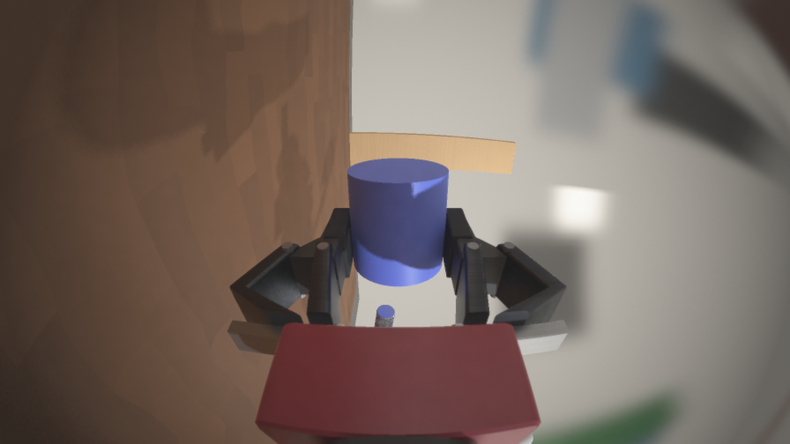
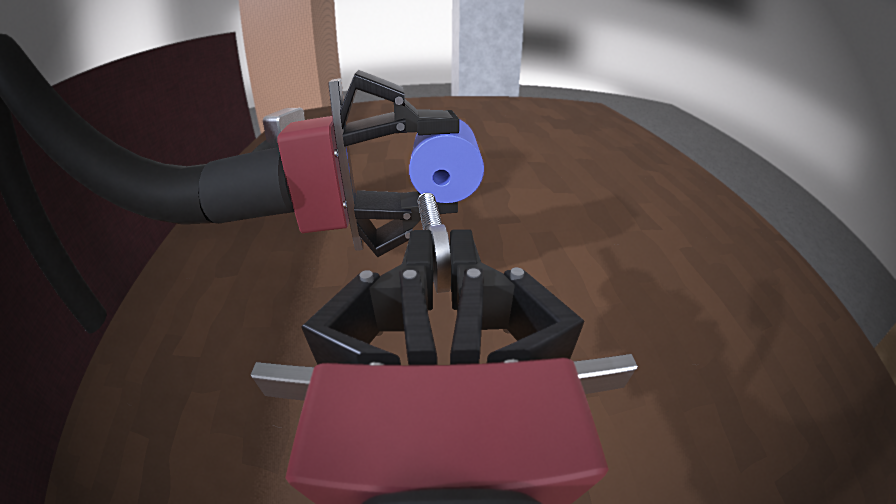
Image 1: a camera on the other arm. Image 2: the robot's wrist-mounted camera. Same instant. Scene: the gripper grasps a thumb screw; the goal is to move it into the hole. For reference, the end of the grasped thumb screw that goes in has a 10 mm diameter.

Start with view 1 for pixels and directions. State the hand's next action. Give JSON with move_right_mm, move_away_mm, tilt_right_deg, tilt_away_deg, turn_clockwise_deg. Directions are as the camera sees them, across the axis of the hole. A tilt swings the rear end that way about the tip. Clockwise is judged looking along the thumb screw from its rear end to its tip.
{"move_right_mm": 2.1, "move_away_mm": 8.3, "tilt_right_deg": 8, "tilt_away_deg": -9, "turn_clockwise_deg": 0}

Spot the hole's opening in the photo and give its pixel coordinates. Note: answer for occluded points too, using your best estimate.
(388, 264)

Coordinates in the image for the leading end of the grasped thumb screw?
(386, 311)

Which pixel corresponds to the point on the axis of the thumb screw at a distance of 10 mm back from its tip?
(384, 322)

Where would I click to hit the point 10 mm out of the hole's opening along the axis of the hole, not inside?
(389, 280)

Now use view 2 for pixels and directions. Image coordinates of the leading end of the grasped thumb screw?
(426, 199)

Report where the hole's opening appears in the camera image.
(441, 178)

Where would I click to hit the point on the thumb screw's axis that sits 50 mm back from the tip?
(441, 267)

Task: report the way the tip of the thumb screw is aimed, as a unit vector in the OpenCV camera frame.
[-0.19, -0.71, 0.68]

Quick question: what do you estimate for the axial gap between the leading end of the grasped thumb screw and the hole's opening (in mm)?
24 mm

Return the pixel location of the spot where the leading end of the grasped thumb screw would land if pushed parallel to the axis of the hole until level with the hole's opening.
(427, 180)

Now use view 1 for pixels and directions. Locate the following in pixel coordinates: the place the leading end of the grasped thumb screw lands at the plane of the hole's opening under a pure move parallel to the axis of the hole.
(384, 273)

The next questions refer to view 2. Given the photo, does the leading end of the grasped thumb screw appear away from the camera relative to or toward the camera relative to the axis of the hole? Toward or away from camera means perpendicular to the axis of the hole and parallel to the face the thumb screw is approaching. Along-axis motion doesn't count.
away

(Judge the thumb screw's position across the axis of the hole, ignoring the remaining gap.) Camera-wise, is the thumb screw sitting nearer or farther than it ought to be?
farther
